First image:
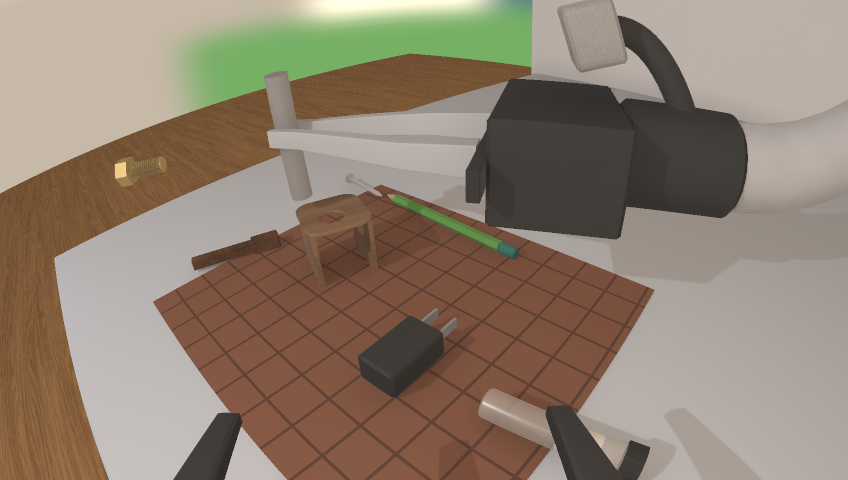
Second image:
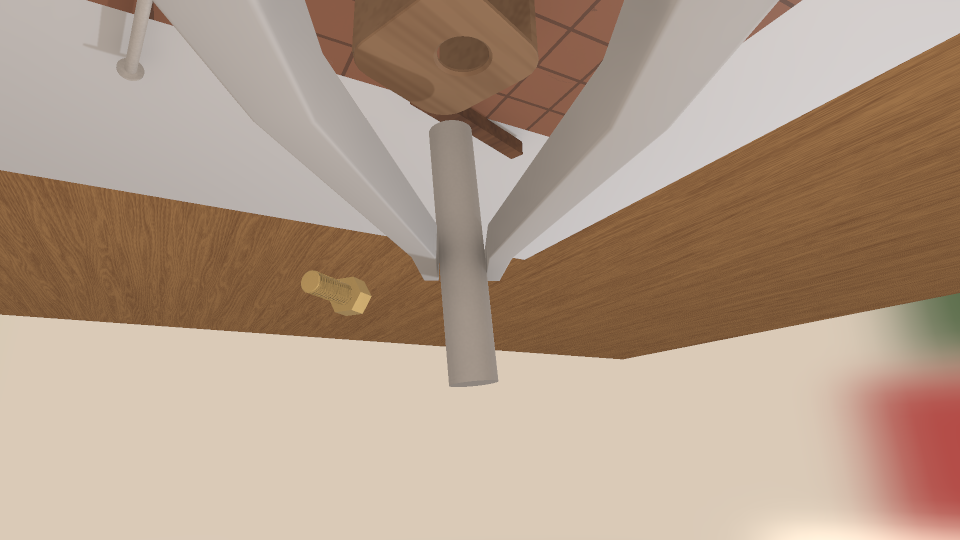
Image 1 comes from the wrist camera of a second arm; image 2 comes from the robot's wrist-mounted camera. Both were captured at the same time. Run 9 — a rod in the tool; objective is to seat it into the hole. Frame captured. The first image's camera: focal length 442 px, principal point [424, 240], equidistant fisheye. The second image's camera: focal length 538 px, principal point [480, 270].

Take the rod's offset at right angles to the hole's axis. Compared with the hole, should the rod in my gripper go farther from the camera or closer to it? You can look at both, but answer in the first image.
It should go closer to the camera.

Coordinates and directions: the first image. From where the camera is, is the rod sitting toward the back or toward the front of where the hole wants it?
back

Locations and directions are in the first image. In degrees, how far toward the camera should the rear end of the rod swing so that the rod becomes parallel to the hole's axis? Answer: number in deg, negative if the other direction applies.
-4

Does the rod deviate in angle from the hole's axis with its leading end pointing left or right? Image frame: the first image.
Right

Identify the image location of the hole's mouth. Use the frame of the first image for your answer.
[332, 216]

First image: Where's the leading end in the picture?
[302, 195]

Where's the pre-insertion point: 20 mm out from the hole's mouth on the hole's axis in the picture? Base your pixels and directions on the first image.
[327, 187]

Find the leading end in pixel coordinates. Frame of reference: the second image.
[450, 132]

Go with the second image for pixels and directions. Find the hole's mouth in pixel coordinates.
[463, 57]

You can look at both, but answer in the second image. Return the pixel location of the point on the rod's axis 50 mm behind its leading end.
[463, 279]

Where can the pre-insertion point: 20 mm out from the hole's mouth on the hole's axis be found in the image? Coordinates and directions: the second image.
[464, 116]

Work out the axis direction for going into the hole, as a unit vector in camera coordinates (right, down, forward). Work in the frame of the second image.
[-0.02, -0.95, 0.31]

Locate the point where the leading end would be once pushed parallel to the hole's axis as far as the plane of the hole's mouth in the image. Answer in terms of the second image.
[450, 103]

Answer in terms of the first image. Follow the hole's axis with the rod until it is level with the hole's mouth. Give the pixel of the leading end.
[305, 210]

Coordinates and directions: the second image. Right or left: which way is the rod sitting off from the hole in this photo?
left
